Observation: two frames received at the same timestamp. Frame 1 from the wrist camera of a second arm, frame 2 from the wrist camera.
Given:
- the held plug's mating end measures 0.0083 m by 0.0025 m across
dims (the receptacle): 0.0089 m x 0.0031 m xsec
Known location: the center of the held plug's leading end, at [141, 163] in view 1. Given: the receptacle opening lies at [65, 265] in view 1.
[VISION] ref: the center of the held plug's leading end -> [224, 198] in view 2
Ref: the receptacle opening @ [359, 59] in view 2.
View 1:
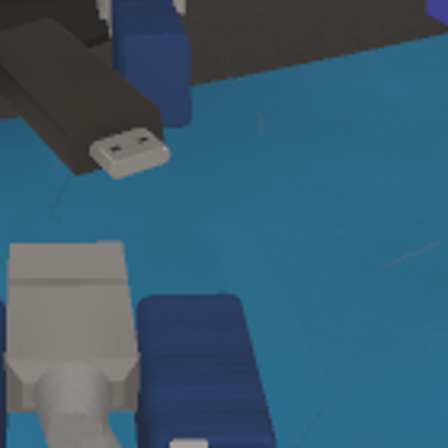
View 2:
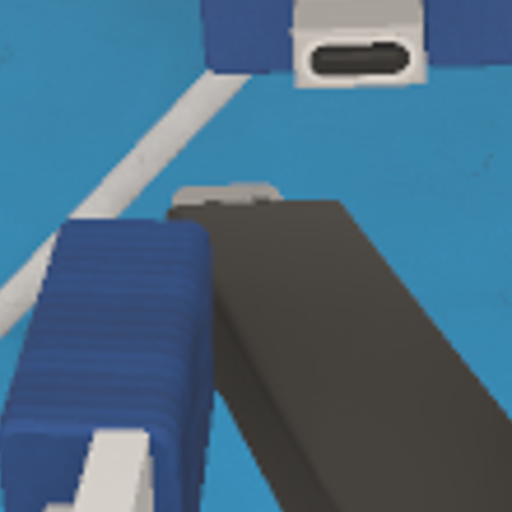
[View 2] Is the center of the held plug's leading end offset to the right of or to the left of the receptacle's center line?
left
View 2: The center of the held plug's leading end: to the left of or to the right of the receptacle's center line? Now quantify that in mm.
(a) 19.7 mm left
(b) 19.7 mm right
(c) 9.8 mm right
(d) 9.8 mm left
d
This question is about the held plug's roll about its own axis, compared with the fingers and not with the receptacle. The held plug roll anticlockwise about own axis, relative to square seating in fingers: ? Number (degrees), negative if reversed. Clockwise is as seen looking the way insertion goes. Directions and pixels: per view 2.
-6
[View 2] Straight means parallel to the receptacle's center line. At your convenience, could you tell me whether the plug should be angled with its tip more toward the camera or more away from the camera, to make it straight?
Toward
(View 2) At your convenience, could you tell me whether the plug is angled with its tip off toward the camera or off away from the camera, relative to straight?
Away
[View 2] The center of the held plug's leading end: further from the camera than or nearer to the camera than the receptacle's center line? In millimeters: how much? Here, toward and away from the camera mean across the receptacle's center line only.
1.2 mm further
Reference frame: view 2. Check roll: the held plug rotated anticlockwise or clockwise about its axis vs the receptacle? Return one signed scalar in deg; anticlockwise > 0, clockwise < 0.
-9
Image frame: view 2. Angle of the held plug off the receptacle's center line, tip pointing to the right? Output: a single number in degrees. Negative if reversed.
-19
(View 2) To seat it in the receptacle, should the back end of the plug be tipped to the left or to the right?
left
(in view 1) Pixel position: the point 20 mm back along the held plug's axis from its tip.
[81, 106]
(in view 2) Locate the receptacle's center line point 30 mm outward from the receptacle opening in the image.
[356, 223]
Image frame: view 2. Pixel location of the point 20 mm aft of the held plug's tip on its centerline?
[305, 325]
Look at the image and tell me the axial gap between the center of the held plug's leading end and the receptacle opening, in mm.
25.7
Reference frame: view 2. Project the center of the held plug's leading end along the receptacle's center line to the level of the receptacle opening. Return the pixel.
[246, 62]
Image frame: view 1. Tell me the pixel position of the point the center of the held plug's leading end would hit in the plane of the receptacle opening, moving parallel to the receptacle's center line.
[161, 262]
